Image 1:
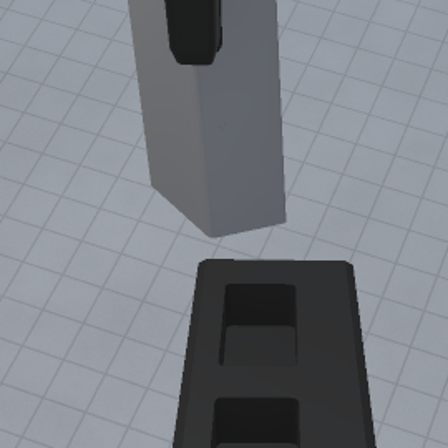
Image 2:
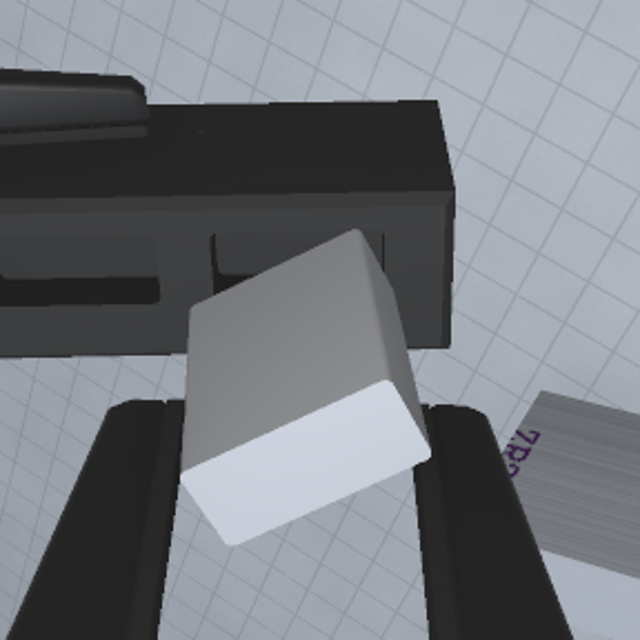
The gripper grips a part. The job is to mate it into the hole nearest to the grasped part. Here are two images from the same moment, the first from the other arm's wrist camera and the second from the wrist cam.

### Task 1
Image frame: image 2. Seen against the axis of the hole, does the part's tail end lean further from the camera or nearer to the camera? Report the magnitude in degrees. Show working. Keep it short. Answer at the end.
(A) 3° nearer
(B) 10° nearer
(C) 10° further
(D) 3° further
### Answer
Leading end at [292, 302]
30 mm back along its center line: [305, 455]
If it were straight, that would be at [286, 470]
The difference has a component of 14.6 px nearer to the camera
At about 8.32 px/mm, that's 14.6 / 8.32 = 1.8 mm
Its tail end leans asin(1.8 / 30) = 3° that way, so its leading end points further from the camera
Answer: A
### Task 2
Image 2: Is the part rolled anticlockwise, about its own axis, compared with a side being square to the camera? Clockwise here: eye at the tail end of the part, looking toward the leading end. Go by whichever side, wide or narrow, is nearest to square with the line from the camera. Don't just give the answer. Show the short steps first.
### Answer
Across its leading end, its midline runs from [208, 341] to [377, 261]
Square to the camera, that would run from [196, 310] to [386, 294]
So it's rolled about 23° anticlockwise
Answer: Yes
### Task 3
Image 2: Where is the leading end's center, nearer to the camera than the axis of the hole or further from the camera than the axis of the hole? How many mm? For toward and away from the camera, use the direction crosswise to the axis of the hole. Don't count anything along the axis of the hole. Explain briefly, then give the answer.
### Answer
Image 2: leading end at [292, 302], hole at [298, 266]
Image 1: leading end at [215, 202], hole at [259, 322]
Let g be the gap along the axis, d the offset away from image 2's camera, and s the offset to the right in image 2
s ≈ -0.6 mm
In image 2 it looks 4.1 mm out along the axis: 0.51 g + 0.86 d = 4.1
In image 1 it looks 14.9 mm out along the axis: 0.86 g - 0.04 d + 0.5 s = 14.9
Solving: g = 17.4 mm, d = -5.6 mm
Answer: 5.6 mm nearer
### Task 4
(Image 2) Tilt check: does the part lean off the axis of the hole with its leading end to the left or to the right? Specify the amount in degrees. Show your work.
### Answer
Leading end at [292, 302]
30 mm back along its center line: [305, 455]
If it were straight, that would be at [286, 470]
The difference has a component of 18.5 px to the right
At about 10.64 px/mm, that's 18.5 / 10.64 = 1.7 mm
Its tail end leans asin(1.7 / 30) = 3° that way, so its leading end points to the left
Answer: 3° left
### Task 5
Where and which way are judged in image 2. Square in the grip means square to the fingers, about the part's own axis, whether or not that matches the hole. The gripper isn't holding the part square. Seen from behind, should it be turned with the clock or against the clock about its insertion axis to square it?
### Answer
It should be turned with the clock.
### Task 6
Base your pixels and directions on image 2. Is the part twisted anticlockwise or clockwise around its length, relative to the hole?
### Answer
Anticlockwise
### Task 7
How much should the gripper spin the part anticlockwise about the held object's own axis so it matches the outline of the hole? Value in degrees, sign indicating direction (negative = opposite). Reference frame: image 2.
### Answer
-25
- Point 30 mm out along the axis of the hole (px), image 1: [258, 98]
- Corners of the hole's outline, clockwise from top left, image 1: [225, 283], [296, 284], [298, 367], [217, 366]
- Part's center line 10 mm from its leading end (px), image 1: [208, 120]
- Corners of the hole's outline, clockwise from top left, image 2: [208, 233], [384, 229], [384, 299], [214, 302]
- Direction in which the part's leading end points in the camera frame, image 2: [-0.09, -0.48, 0.87]
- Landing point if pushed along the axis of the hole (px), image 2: [294, 229]
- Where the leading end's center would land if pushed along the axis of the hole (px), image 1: [219, 323]
